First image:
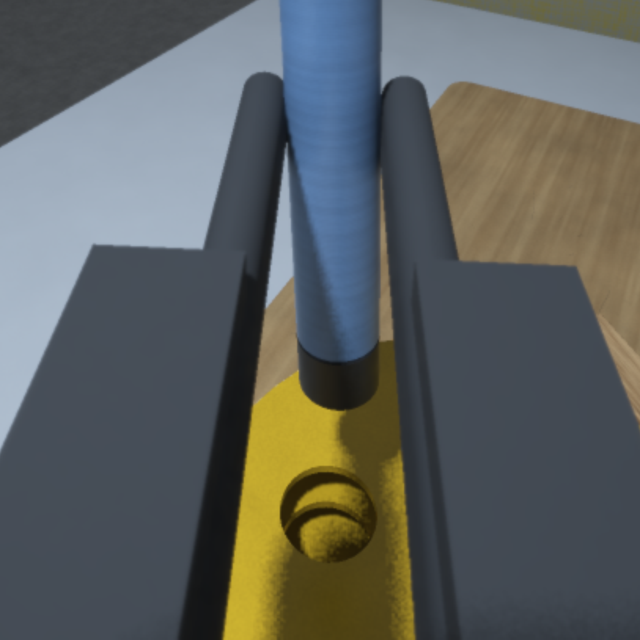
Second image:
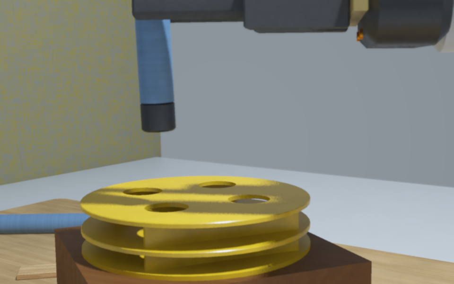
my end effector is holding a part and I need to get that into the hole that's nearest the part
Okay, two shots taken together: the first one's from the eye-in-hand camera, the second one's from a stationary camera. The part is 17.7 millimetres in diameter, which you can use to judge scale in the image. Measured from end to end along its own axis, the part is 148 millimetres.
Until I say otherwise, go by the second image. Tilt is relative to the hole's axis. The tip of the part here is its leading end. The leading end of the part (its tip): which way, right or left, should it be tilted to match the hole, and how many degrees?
Left, 1.8°

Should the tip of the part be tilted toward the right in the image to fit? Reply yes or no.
no

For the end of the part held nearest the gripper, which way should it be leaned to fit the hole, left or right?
right

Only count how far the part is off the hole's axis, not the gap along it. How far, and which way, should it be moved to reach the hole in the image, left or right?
3.0 mm right

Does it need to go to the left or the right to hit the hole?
right

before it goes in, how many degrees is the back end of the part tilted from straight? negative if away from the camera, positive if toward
+2.1°

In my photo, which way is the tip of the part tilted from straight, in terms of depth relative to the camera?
Away from the camera

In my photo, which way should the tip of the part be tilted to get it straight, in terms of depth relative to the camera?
Toward the camera

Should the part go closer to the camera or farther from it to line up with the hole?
Closer

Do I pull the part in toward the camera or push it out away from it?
Pull it in toward the camera, 2.4 mm.

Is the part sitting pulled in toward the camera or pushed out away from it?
Pushed out away from the camera, 2.4 mm.
